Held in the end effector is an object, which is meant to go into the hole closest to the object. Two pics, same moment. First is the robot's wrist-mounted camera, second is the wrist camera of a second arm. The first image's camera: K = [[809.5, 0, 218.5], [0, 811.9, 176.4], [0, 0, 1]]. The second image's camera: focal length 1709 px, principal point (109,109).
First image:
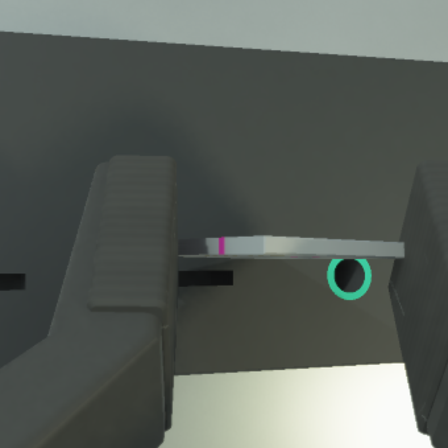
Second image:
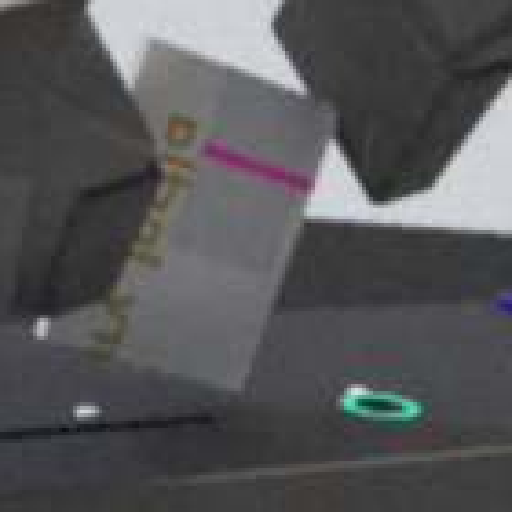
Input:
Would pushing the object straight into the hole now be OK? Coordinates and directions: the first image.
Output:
Not yet. Swing the object's back end 17 degrees left, pivoting on its leading end. Shift the object 5.6 mm left and 4.5 mm toward the bottom of the picture. Then guide it straight in.
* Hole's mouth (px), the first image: (160,279)
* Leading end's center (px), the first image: (202,250)
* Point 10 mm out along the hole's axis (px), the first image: (175,279)
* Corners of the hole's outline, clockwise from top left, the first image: (83,272), (233,270), (233,285), (83,288)
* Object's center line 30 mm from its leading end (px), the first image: (331,248)
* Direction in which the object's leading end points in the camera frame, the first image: [-0.56, 0.08, 0.83]
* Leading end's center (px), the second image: (139,366)
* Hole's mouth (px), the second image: (104,427)
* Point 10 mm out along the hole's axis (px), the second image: (113,328)
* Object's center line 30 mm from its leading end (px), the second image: (238,89)
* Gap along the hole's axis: 4.7 mm
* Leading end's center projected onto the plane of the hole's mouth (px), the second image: (135,410)
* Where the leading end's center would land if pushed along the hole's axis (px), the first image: (194,251)
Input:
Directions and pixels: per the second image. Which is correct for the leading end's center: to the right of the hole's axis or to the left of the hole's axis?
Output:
Right
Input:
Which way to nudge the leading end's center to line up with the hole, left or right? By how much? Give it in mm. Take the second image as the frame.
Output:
Left, 2.9 mm
